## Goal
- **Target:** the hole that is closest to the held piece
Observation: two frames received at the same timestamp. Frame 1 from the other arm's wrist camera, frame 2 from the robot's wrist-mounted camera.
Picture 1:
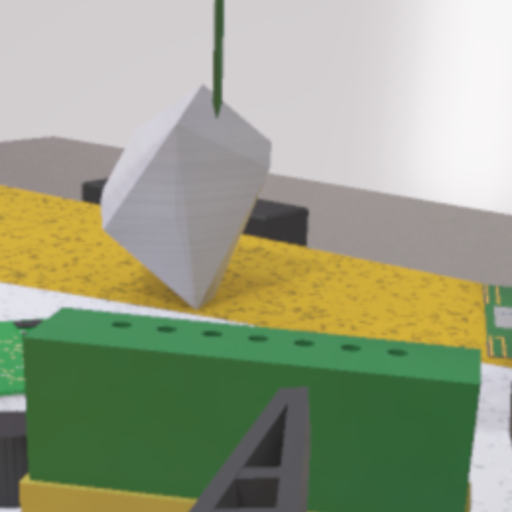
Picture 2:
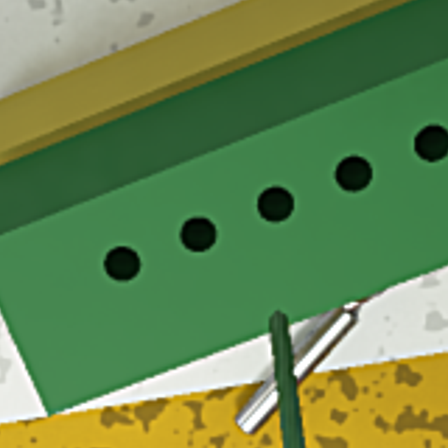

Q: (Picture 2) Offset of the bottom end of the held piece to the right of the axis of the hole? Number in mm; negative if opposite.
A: -1

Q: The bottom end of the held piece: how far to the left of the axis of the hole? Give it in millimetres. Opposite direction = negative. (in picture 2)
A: 1

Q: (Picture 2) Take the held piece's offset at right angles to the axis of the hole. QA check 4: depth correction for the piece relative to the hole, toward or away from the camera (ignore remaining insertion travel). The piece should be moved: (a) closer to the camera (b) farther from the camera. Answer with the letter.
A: b

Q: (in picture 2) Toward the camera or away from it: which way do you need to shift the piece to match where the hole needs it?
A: Away
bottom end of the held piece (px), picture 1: (216, 118)
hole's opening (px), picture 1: (212, 333)
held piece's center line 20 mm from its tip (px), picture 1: (219, 3)
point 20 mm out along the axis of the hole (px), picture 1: (214, 234)
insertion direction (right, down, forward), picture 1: [-0.07, 0.91, 0.41]
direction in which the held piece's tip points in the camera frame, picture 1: [-0.07, 0.91, 0.41]
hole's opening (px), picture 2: (275, 204)
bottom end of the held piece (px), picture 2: (277, 311)
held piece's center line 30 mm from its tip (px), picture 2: (292, 433)
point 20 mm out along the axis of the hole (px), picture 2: (283, 262)
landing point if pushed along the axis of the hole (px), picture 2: (261, 184)
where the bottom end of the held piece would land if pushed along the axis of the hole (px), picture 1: (212, 329)

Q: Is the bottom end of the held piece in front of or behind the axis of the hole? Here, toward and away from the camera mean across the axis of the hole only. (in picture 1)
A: behind
